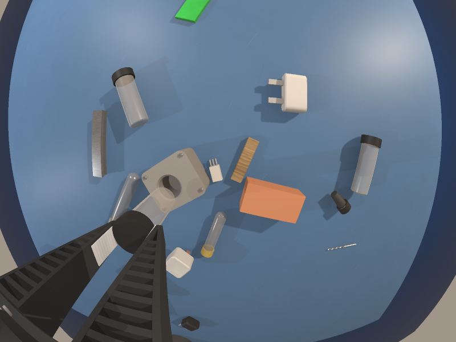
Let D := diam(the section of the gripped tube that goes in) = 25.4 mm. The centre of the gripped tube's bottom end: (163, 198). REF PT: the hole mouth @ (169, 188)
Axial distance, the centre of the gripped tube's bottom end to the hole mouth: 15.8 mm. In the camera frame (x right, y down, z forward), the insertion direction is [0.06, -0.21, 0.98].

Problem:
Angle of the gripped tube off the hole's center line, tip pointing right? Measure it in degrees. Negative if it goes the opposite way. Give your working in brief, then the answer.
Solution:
Tip at (163, 198)
50 mm back along its center line: (144, 220)
If it were straight, that would be at (140, 219)
The difference has a component of 3.7 px right
At about 1.07 px/mm, that's 3.7 / 1.07 = 3.5 mm
Its rear end leans asin(3.5 / 50) = 4° that way, so its tip points left
Answer: -4
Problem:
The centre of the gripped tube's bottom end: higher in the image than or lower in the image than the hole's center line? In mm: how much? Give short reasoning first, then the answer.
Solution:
Tip at (163, 198), hole at (169, 188)
Gap along the axis ≈ 15.8 mm
Pushed straight in, it lands at (168, 193)
Its miss has a component of 5.7 px down in the image
Scale that way ≈ 0.87 px/mm
Offset = 5.7 / 0.87 = 6.6 mm
Answer: 6.6 mm lower
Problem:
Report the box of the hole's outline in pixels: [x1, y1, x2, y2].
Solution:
[158, 176, 180, 199]
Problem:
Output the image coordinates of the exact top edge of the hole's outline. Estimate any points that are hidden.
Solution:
(168, 176)
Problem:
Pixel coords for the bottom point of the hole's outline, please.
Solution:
(170, 199)
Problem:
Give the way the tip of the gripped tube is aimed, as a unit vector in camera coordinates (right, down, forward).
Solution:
[-0.01, -0.21, 0.98]
